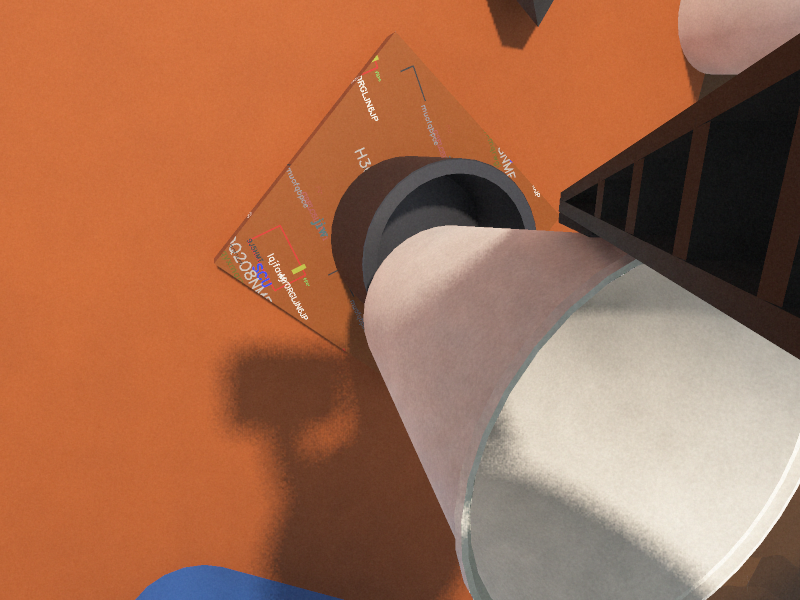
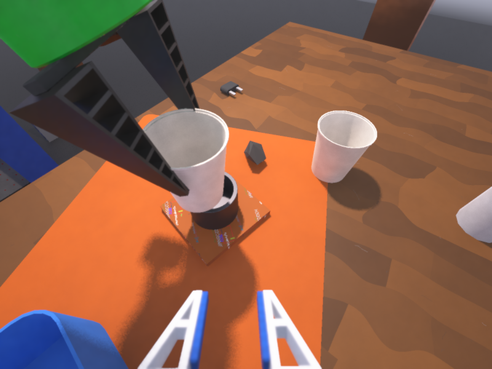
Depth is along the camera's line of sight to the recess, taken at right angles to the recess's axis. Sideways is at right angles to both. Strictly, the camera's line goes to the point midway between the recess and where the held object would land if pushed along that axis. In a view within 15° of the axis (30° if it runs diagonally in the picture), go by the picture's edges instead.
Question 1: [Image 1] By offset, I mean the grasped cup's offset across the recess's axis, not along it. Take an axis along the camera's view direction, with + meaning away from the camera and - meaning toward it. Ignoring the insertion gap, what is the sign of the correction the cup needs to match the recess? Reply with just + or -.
+
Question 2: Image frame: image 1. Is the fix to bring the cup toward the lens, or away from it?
Away from the lens, 0.8 mm.
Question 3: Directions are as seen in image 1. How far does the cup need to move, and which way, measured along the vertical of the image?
16.2 mm toward the top
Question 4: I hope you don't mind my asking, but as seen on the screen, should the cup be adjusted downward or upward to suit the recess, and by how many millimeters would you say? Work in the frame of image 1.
Upward, 16.2 mm
